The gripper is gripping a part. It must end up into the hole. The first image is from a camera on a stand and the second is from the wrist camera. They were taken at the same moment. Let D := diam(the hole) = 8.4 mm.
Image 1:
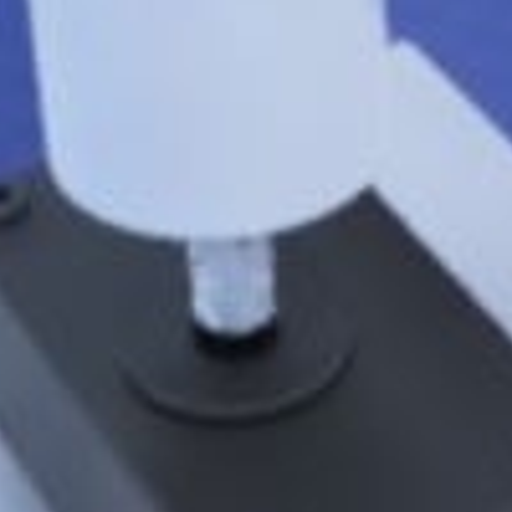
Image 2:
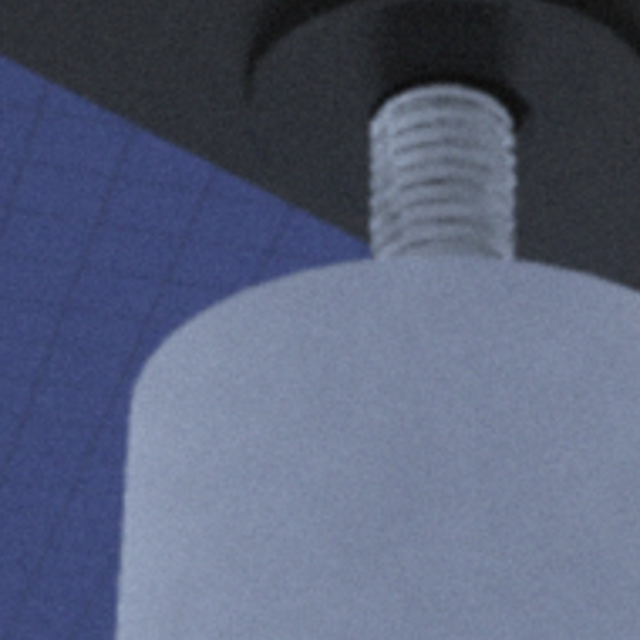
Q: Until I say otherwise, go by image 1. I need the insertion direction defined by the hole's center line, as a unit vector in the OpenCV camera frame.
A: [0.05, 0.71, 0.71]
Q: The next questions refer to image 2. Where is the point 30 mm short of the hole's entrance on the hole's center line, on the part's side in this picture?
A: (451, 612)
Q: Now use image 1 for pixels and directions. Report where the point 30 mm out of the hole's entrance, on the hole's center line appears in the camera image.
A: (206, 82)
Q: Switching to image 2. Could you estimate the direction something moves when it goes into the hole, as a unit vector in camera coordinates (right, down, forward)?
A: [0.00, -0.92, 0.40]
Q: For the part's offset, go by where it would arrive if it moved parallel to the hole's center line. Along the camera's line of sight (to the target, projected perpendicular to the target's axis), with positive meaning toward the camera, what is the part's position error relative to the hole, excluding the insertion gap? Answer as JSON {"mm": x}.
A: {"mm": 2}
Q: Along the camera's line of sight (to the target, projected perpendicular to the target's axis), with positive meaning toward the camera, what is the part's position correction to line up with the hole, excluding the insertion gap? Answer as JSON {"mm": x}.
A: {"mm": -2}
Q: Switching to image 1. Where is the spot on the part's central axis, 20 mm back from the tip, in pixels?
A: (220, 138)
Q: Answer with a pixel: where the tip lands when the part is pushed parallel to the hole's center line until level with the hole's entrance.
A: (236, 319)
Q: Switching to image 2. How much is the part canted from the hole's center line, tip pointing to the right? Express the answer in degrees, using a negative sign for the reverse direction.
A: 0
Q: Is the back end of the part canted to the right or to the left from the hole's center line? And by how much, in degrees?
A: 0°
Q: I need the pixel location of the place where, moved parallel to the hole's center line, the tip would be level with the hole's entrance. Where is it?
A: (442, 105)
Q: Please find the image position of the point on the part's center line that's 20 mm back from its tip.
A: (441, 436)
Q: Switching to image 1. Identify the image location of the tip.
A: (235, 308)
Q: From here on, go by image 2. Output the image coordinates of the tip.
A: (442, 127)
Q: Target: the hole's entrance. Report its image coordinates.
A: (450, 122)
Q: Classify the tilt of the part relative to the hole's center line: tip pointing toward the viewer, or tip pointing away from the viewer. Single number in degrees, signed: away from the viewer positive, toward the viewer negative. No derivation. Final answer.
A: 4
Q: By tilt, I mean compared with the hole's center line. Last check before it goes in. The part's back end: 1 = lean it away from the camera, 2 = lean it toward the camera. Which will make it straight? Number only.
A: 1
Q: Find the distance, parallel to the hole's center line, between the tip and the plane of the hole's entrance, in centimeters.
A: 0.1 cm
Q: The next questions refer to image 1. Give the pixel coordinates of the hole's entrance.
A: (235, 330)
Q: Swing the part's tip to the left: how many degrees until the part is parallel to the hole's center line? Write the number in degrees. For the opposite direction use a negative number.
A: -1
